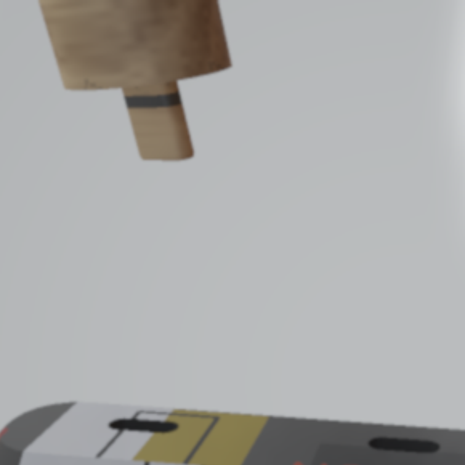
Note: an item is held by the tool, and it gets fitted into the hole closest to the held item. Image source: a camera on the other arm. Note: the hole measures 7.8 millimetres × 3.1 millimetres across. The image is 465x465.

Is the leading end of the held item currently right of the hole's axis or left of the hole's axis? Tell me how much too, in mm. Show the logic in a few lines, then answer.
Tip at (167, 157), hole at (143, 425)
Gap along the axis ≈ 29.1 mm
Pushed straight in, it lands at (185, 430)
Its miss has a component of 41.4 px right
Scale that way ≈ 9.5 px/mm
Offset = 41.4 / 9.5 = 4.4 mm
Answer: right, 4.4 mm
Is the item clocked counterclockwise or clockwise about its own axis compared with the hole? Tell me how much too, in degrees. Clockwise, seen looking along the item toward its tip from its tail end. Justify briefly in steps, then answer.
Across its tip, its midline runs from (159, 160) to (176, 154)
Matched to the hole, that would run from (163, 160) to (171, 155)
So it's rolled about 29° clockwise
Answer: clockwise, 29°
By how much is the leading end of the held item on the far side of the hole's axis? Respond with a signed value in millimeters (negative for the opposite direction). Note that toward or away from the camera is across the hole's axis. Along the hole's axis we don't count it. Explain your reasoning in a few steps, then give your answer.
Tip at (167, 157), hole at (143, 425)
Gap along the axis ≈ 29.1 mm
Pushed straight in, it lands at (185, 430)
Its miss has a component of 8.5 px toward the camera
Scale that way ≈ 3.85 px/mm
Offset = 8.5 / 3.85 = 2.2 mm
Answer: -2.2
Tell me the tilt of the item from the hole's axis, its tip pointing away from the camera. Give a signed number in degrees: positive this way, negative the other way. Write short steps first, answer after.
If it were straight, the item would be seen about 81° from end-on
It's seen about 80° from end-on
Its tail end leans 81 - 80 = 1° toward the camera, so its tip points away from the camera
Answer: +1
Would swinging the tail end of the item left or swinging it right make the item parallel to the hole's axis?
right
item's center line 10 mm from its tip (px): (139, 48)
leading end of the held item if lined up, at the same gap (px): (120, 154)
